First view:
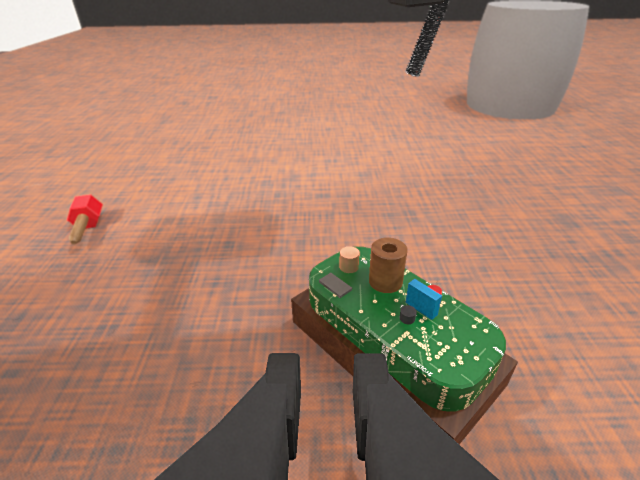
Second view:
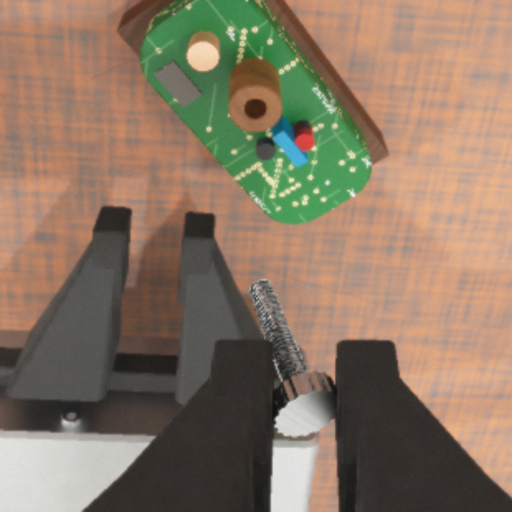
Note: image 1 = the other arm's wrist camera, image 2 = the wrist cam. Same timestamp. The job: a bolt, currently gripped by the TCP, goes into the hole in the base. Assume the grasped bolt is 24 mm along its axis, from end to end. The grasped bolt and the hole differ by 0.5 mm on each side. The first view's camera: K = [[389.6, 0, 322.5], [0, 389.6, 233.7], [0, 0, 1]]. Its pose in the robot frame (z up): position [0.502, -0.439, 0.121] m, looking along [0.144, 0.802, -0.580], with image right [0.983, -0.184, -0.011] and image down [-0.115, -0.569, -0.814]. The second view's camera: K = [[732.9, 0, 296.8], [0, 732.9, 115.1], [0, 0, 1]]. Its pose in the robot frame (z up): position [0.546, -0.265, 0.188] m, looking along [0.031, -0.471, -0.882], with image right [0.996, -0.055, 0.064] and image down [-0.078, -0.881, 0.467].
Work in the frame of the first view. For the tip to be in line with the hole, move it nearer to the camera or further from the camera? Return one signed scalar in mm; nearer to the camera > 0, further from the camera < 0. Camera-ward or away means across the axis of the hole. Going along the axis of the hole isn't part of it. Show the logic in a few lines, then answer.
The first view: tip at [412, 73], hole at [389, 247]
The second view: tip at [260, 287], hole at [255, 109]
Let g be the gap along the axis, d the offset away from the first view's camera, and s the offset to the right in the first view
s ≈ 0.8 mm
In the first view it looks 43.2 mm out along the axis: 0.8 g + 0.6 d = 43.2
In the second view it looks 28.3 mm out along the axis: 0.46 g - 0.84 d + 0.29 s = 28.3
Solving: g = 56.0 mm, d = -2.7 mm
Answer: -2.7

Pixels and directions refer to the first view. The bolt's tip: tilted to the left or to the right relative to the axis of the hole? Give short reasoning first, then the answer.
Tip at [412, 73]
10 mm back along its center line: [429, 30]
If it were straight, that would be at [417, 28]
The difference has a component of 12.2 px to the right
At about 4.42 px/mm, that's 12.2 / 4.42 = 2.8 mm
Its tail end leans asin(2.8 / 10) = 16° that way, so its tip points to the left
Answer: Left
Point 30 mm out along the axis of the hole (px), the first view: [398, 165]
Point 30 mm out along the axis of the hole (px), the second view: [257, 182]
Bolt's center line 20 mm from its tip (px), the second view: [300, 391]
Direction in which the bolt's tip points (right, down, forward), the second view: [-0.32, -0.54, 0.78]
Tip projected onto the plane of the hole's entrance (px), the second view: [255, 120]
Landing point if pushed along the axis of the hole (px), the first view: [391, 252]

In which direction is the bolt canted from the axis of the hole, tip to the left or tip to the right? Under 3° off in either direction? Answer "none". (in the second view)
Left

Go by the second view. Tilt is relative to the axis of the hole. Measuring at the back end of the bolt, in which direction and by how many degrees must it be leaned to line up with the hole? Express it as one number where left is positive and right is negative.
+15°
